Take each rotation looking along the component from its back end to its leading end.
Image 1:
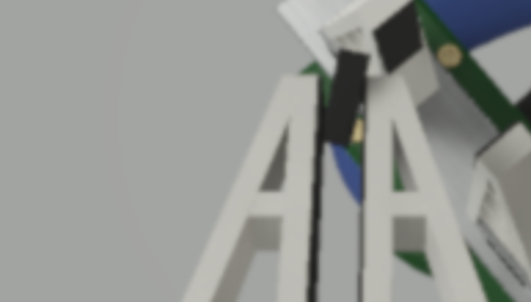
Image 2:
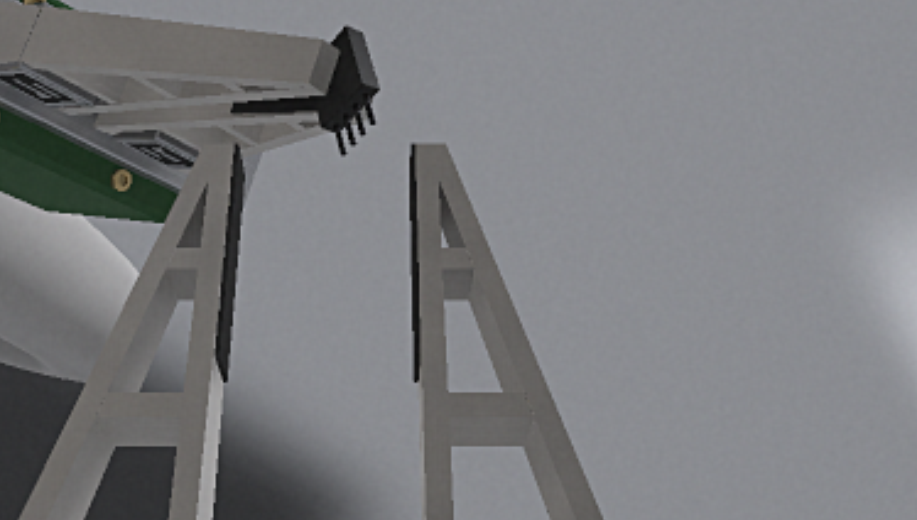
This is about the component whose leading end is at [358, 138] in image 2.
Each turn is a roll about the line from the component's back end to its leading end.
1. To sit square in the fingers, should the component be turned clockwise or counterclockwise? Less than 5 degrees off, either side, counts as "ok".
counterclockwise
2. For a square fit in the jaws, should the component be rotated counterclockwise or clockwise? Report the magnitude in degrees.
counterclockwise, 12 degrees
